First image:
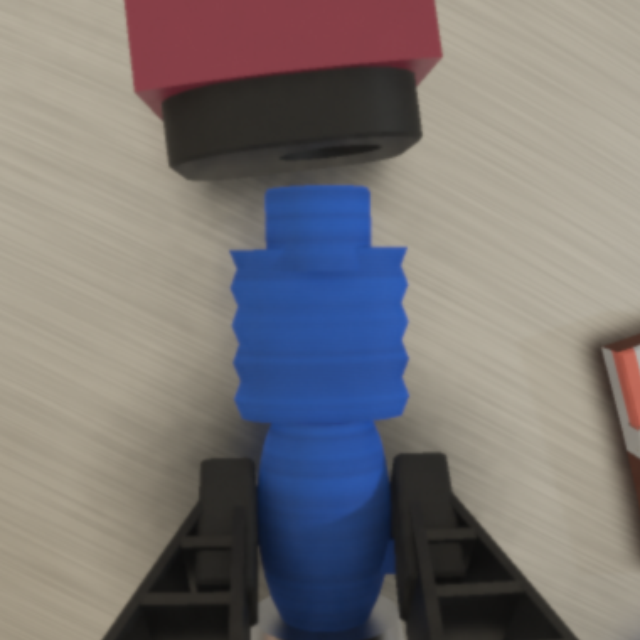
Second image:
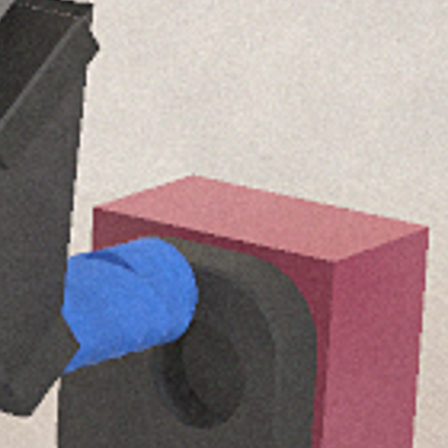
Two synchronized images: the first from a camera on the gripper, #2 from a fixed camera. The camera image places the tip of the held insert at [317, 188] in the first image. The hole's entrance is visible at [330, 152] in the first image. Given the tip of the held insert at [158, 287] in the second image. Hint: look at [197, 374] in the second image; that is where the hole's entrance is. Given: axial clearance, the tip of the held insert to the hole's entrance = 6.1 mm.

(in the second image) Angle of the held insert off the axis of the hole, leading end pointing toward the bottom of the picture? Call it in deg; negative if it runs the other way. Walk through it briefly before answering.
Leading end at [158, 287]
10 mm back along its center line: [111, 300]
If it were straight, that would be at [117, 302]
The difference has a component of 3.4 px toward the top of the picture
At about 7.34 px/mm, that's 3.4 / 7.34 = 0.5 mm
Its rear end leans asin(0.5 / 10) = 3° that way, so its leading end points toward the bottom of the picture
=> 3

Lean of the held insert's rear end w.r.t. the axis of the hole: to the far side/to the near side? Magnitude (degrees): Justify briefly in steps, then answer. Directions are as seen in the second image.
Leading end at [158, 287]
10 mm back along its center line: [111, 300]
If it were straight, that would be at [117, 302]
The difference has a component of 4.9 px to the far side
At about 5.84 px/mm, that's 4.9 / 5.84 = 0.8 mm
Its rear end leans asin(0.8 / 10) = 5° that way, so its leading end points to the near side
=> 5° to the far side

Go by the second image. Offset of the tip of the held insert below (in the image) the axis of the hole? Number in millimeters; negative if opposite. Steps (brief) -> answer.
Leading end at [158, 287], hole at [197, 374]
Gap along the axis ≈ 6.1 mm
Pushed straight in, it lands at [183, 279]
Its miss has a component of 94.4 px toward the top of the picture
Scale that way ≈ 7.16 px/mm
Offset = 94.4 / 7.16 = 13.2 mm
=> -13.2
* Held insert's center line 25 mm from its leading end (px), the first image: [321, 371]
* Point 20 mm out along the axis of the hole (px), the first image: [346, 283]
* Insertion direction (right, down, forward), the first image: [-0.12, -0.97, -0.21]
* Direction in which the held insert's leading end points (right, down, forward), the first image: [-0.03, -0.98, -0.21]
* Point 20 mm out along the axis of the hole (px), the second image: [116, 406]
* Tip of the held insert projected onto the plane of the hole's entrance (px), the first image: [311, 144]
